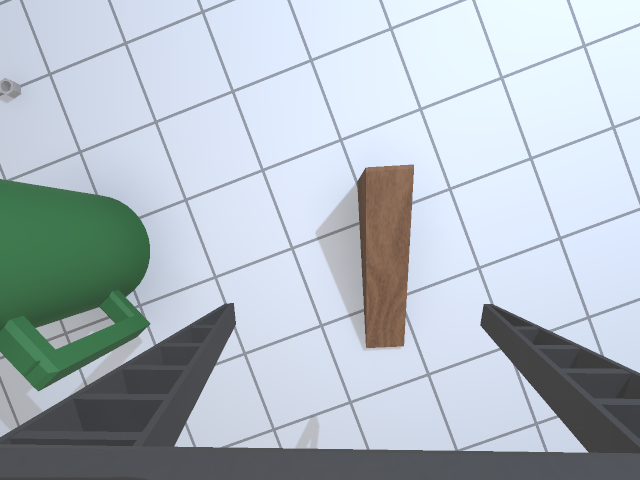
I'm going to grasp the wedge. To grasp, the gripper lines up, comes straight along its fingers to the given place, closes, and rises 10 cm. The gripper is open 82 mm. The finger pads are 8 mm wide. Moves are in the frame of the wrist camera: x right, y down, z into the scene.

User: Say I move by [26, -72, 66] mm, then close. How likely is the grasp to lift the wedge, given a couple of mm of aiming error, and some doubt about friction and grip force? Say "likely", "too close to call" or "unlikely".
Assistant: too close to call

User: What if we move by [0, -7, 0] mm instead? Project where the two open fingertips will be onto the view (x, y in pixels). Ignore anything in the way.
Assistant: [235, 291] and [481, 292]
